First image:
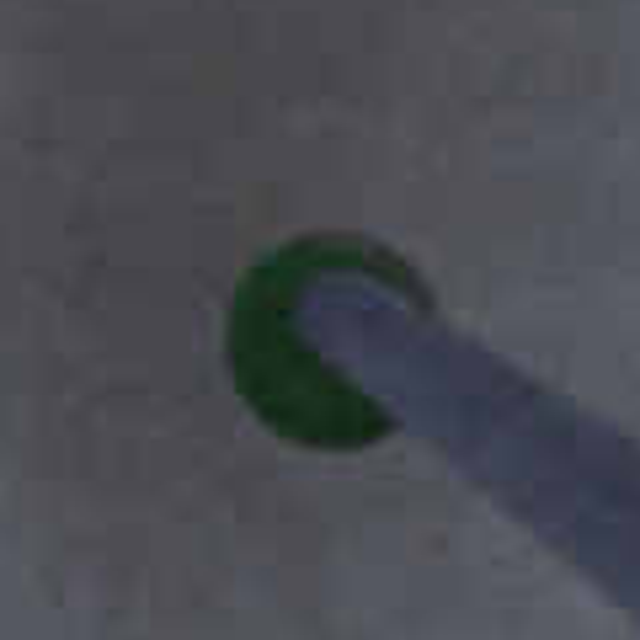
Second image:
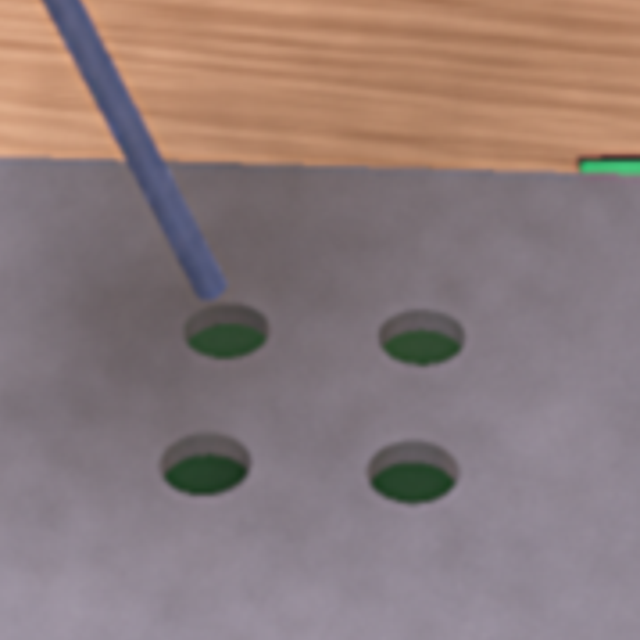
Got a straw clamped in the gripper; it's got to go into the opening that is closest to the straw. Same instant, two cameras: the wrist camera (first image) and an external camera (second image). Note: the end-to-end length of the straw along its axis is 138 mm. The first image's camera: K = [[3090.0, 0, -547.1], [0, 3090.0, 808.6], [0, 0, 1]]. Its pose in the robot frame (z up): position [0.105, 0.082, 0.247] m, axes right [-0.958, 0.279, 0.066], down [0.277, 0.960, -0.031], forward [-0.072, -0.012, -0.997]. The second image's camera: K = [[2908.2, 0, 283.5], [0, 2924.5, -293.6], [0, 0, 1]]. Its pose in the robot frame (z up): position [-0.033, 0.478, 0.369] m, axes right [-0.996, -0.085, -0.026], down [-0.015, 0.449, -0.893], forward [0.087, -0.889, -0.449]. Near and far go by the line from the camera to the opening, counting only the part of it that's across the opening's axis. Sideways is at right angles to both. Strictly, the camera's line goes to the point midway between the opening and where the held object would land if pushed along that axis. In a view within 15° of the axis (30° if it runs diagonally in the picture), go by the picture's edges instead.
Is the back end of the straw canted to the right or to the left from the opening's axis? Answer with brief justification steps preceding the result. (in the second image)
Tip at (210, 287)
50 mm back along its center line: (112, 98)
If it were straight, that would be at (199, 50)
The difference has a component of 88.7 px to the left
At about 5.91 px/mm, that's 88.7 / 5.91 = 15.0 mm
Its back end leans asin(15.0 / 50) = 17° that way, so its tip points to the right
Answer: left
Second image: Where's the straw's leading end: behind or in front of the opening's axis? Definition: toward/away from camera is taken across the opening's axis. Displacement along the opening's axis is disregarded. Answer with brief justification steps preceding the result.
The second image: tip at (210, 287), opening at (226, 330)
The first image: tip at (340, 313), opening at (334, 340)
Let g be the gap along the axis, d the offset away from the second image's camera, and s the offset to the right in the second image
s ≈ -2.5 mm
In the second image it looks 7.7 mm out along the axis: 0.78 g + 0.62 d = 7.7
In the first image it looks -1.4 mm across the axis (down is positive): -1.0 d + 0.06 s = -1.4
Solving: g = 8.9 mm, d = 1.2 mm
Answer: behind
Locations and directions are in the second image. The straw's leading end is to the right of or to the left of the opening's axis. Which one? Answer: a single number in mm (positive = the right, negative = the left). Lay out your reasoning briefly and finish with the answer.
Tip at (210, 287), opening at (226, 330)
Gap along the axis ≈ 8.8 mm
Pushed straight in, it lands at (212, 327)
Its miss has a component of 13.7 px to the left
Scale that way ≈ 5.58 px/mm
Offset = 13.7 / 5.58 = 2.5 mm
Answer: -2.5
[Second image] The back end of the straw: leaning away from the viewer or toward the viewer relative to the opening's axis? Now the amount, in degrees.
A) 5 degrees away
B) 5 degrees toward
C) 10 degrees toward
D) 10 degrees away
C
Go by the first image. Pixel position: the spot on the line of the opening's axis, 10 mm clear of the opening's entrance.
(387, 313)
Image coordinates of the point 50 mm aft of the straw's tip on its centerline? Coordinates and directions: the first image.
(469, 405)
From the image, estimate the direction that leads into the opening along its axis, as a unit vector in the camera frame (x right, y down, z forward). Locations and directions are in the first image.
[-0.07, 0.03, 1.00]
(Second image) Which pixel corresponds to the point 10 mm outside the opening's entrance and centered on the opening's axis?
(224, 285)
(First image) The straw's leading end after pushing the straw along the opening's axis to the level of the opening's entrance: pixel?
(296, 337)
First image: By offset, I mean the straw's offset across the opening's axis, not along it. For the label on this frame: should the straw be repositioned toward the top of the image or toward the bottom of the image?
Bottom
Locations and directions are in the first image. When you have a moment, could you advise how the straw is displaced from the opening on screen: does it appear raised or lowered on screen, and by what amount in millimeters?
Raised, 1.4 mm
